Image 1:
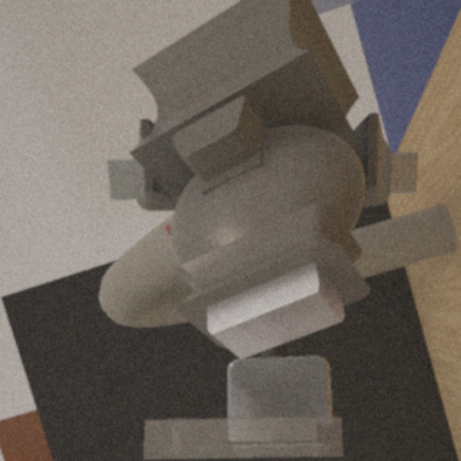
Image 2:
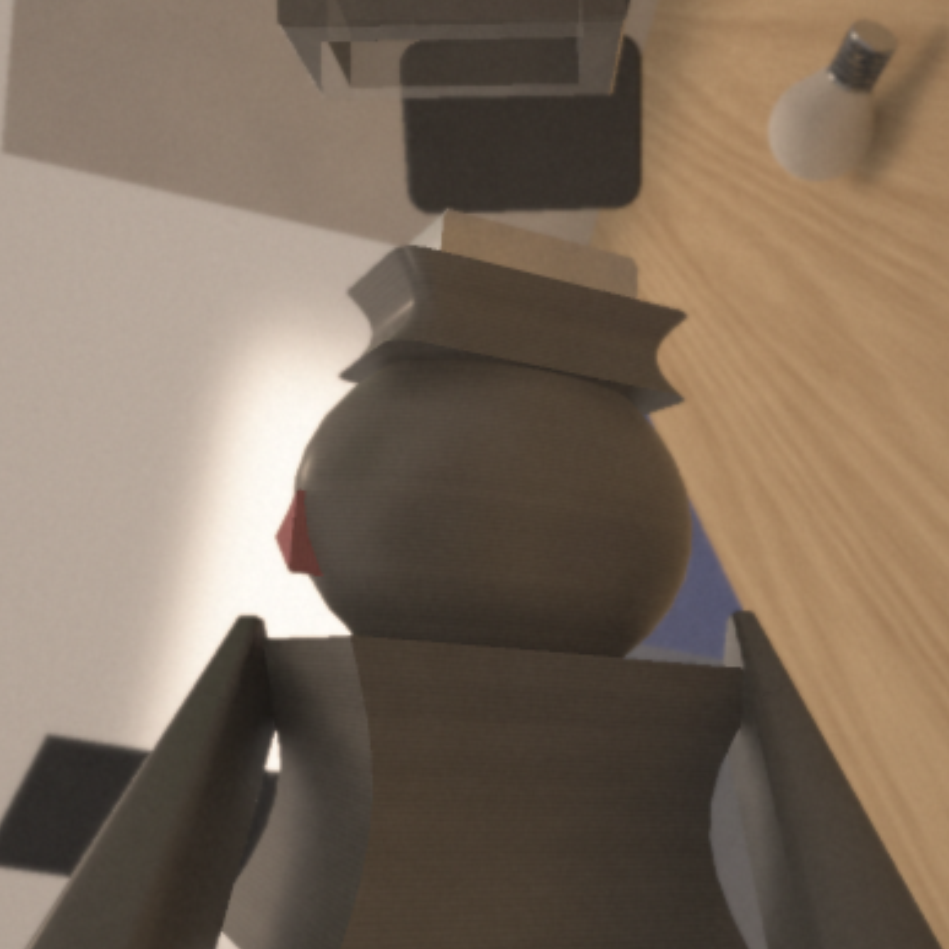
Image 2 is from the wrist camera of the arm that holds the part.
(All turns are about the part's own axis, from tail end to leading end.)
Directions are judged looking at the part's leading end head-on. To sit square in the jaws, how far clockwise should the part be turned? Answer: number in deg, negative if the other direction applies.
28
